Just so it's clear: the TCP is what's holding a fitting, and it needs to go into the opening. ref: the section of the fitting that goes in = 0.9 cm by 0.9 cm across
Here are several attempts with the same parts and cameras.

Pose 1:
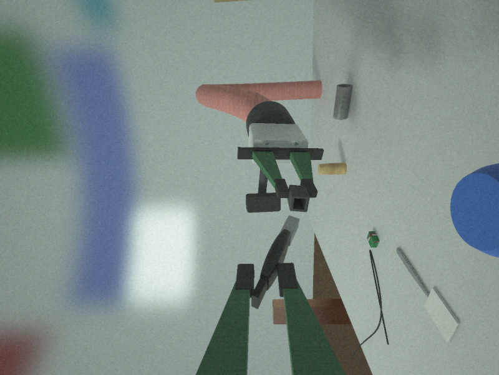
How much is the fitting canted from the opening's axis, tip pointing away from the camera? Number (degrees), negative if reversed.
-6.2
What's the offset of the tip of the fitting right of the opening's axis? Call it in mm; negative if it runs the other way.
-8.2
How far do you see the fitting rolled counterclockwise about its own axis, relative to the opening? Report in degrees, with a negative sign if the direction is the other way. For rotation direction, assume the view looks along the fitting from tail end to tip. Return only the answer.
0.6
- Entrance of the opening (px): (299, 204)
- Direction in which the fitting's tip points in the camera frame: [0.43, -0.57, 0.70]

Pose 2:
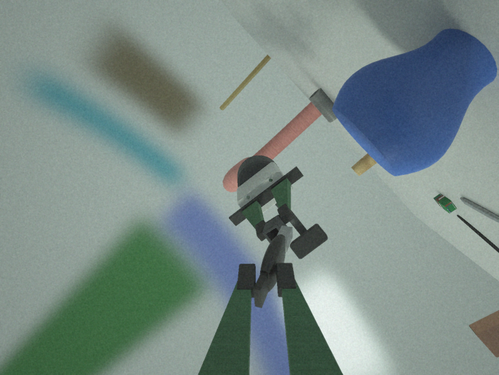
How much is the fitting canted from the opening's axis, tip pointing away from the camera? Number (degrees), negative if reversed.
-10.6
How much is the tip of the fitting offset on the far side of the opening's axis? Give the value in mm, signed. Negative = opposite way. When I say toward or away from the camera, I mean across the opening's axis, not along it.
-8.0
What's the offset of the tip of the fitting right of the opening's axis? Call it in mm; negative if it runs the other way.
9.8
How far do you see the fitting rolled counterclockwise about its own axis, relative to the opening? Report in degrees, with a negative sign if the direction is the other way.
-35.0
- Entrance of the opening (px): (274, 235)
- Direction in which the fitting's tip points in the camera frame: [0.35, -0.39, 0.85]

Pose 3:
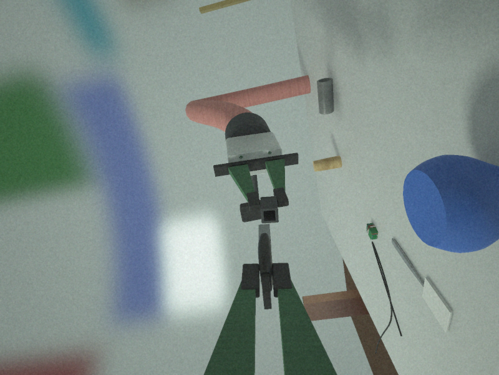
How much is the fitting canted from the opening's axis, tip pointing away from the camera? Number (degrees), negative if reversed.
0.1
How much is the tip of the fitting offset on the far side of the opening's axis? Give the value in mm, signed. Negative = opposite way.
0.2
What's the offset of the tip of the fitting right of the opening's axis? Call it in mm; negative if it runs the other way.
-5.1
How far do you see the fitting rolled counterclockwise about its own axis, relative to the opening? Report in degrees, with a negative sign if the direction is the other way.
0.6
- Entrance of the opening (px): (269, 215)
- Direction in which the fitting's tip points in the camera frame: [0.02, -0.42, 0.91]

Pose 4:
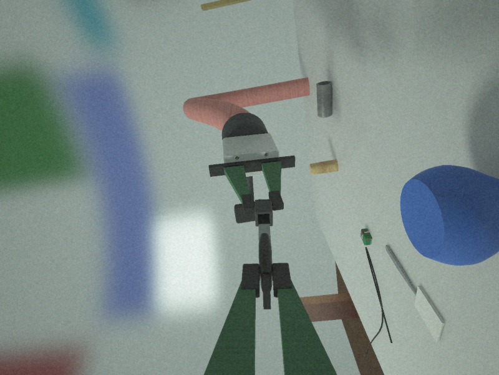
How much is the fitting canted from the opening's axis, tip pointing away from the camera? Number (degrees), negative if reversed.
0.0
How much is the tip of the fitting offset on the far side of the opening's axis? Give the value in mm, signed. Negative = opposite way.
0.0
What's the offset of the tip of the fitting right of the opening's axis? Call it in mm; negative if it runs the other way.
0.0
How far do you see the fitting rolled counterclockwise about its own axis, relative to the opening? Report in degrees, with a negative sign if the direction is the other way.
0.0
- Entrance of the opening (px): (263, 219)
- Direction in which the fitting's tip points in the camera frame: [0.02, -0.42, 0.91]
